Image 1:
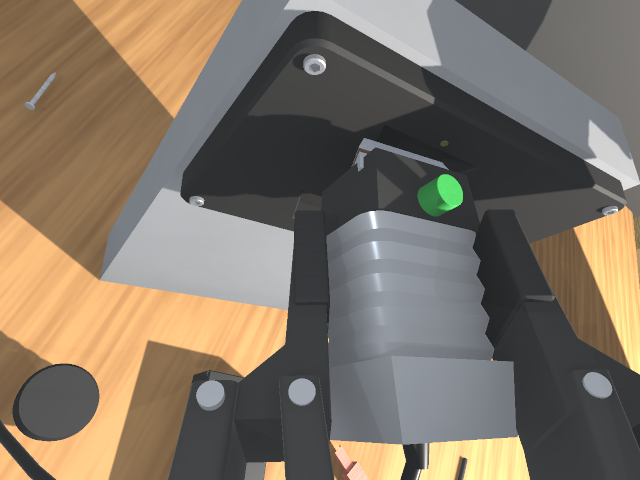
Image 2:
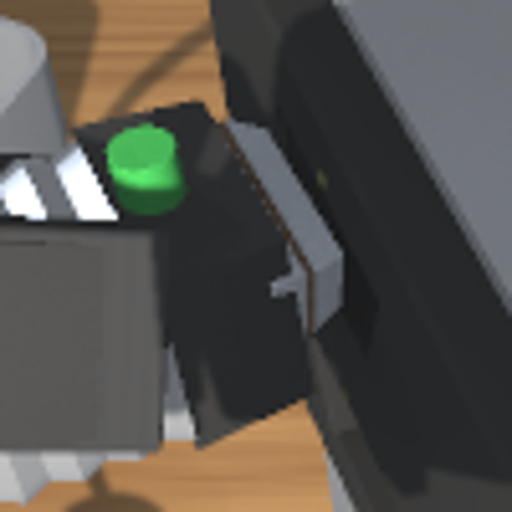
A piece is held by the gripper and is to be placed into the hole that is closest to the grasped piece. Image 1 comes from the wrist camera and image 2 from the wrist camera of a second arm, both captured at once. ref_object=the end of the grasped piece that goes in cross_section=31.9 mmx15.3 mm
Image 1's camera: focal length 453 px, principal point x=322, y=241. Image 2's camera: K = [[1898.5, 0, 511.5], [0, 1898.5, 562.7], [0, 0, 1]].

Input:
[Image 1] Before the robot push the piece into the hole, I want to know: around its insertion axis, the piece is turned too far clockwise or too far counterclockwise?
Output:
Too far counterclockwise
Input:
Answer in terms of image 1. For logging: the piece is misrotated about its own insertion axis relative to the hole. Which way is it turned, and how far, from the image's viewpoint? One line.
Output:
counterclockwise 4.5 degrees
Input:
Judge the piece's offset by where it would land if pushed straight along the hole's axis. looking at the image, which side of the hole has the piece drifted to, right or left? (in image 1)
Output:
left
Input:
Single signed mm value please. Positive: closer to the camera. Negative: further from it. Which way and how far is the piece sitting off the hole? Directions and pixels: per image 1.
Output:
3.4
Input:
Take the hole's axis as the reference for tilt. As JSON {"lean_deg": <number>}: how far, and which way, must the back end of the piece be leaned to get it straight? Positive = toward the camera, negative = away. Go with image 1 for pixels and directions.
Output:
{"lean_deg": 2.4}
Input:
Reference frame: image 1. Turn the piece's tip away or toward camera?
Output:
away
